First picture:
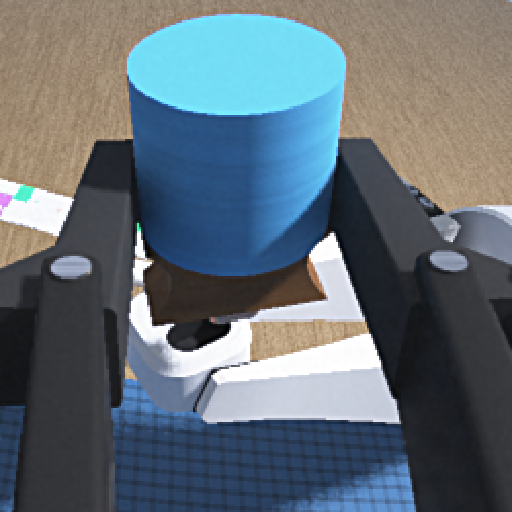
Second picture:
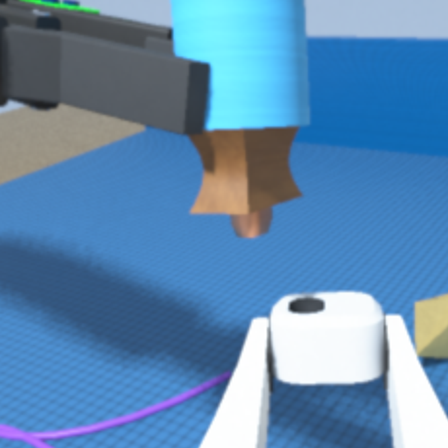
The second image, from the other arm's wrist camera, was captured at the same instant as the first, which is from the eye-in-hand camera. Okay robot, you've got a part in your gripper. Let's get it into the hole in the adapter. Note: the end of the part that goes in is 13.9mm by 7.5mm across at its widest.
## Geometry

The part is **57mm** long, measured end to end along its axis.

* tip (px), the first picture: (232, 310)
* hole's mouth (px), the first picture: (199, 330)
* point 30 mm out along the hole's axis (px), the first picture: (196, 233)
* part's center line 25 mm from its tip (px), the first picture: (235, 217)
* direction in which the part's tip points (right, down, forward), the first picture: [0.07, 0.75, 0.65]
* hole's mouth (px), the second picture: (306, 305)
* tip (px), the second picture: (252, 233)
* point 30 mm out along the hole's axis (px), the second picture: (303, 186)
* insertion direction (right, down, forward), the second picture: [0.02, 0.97, 0.22]
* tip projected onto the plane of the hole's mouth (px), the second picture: (256, 307)
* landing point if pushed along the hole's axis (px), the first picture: (231, 367)
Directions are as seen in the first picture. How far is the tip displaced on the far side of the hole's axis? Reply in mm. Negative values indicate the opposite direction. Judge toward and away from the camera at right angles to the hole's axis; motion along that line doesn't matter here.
-10.5
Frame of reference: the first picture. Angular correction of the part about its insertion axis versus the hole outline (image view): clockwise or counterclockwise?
counterclockwise
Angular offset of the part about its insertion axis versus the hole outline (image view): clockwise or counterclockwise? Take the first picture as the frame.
clockwise
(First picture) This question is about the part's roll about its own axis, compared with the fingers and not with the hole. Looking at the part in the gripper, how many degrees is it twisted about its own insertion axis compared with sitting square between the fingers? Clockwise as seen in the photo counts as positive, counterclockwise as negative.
-8.9°
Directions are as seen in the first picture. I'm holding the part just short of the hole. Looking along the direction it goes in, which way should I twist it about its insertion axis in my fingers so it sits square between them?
Clockwise
